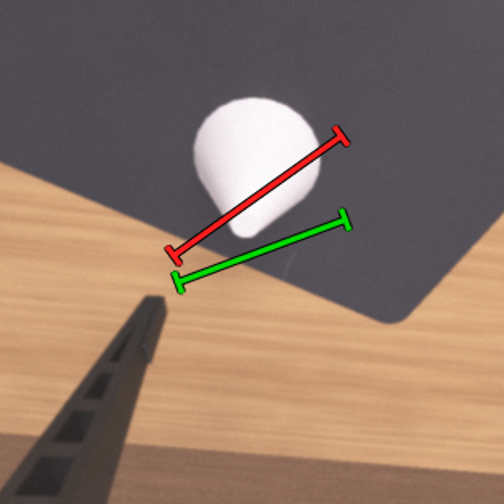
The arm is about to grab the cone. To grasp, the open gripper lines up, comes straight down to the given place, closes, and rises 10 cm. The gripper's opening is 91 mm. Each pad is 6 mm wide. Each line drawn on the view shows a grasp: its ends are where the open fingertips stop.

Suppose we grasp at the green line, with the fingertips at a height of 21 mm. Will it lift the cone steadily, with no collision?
No.
